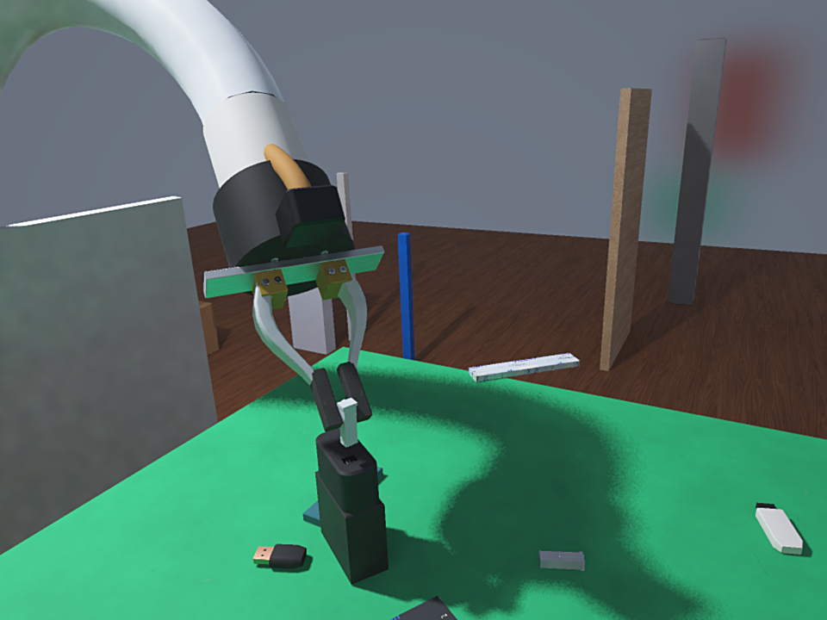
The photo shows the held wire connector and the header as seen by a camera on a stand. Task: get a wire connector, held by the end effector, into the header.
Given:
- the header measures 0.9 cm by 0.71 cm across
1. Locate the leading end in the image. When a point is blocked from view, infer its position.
[349, 442]
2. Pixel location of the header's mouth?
[349, 459]
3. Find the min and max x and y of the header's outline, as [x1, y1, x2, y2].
[340, 454, 358, 464]
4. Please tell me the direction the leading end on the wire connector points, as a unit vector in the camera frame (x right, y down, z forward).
[0.00, 0.93, 0.37]
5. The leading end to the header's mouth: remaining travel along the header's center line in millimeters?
14 mm
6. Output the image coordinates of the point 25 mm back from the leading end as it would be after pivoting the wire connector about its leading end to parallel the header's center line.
[346, 407]
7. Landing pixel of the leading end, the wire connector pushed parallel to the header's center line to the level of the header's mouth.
[350, 461]
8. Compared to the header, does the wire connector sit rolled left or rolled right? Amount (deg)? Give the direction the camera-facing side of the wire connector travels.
Can't tell exactly from this view: probably between 3° right and 34° right. A closer look or another angle would help.
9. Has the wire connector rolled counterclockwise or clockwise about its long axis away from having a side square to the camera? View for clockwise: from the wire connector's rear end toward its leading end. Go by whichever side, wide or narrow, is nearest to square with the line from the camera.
counterclockwise
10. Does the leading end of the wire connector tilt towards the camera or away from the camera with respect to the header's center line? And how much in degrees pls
away, 3°
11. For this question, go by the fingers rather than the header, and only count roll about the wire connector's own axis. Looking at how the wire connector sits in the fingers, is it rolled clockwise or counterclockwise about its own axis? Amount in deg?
Can't tell exactly from this view: probably between 11° clockwise and 21° counterclockwise. I'd look again from closer, or from another side.
